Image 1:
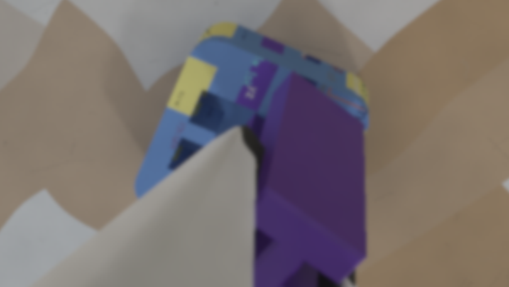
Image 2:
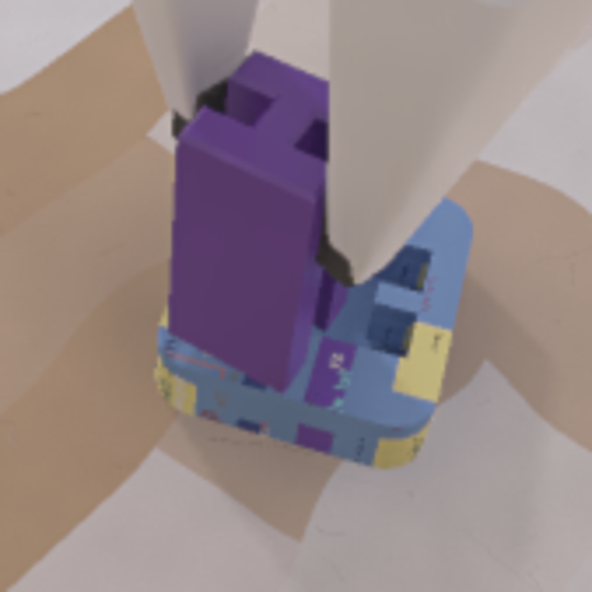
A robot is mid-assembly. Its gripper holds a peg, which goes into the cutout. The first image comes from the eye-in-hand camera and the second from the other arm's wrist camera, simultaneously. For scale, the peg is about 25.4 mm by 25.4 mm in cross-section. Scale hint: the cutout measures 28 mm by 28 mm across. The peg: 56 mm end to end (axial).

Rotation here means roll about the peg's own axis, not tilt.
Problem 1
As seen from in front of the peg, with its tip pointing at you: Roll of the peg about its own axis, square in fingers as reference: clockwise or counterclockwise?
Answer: clockwise
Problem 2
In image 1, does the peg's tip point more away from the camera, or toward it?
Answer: away
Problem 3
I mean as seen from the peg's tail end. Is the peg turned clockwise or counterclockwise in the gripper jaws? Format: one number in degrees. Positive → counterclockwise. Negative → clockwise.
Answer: 18
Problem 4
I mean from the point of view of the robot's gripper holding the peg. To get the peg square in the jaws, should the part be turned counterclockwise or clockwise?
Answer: clockwise
